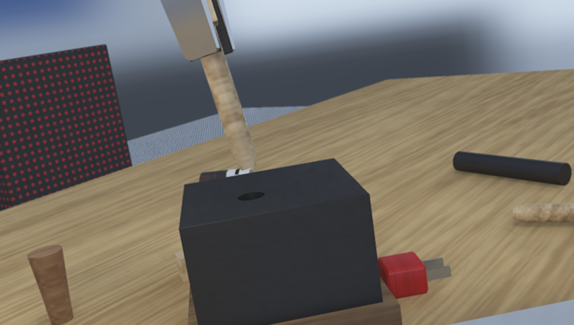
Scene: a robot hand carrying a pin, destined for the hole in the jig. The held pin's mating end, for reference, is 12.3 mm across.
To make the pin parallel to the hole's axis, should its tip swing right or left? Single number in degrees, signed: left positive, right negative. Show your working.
Tip at [248, 168]
50 mm back along its center line: [218, 76]
If it were straight, that would be at [232, 72]
The difference has a component of 14.5 px left
At about 1.97 px/mm, that's 14.5 / 1.97 = 7.4 mm
Its back end leans asin(7.4 / 50) = 9° that way, so its tip points right
So: +9
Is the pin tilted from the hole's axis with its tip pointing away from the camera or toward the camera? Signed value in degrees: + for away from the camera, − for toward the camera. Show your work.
If it were straight, the pin would be seen about 77° from end-on
It's seen about 86° from end-on
Its back end leans 86 - 77 = 9° away from the camera, so its tip points toward the camera
So: -9
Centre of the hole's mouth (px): [251, 196]
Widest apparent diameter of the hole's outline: 27 px
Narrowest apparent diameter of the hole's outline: 7 px
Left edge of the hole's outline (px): [237, 198]
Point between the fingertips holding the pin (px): [212, 56]
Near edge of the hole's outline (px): [251, 199]
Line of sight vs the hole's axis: 74°
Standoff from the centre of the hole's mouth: 16.3 mm
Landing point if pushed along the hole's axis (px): [253, 197]
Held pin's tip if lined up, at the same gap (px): [246, 166]
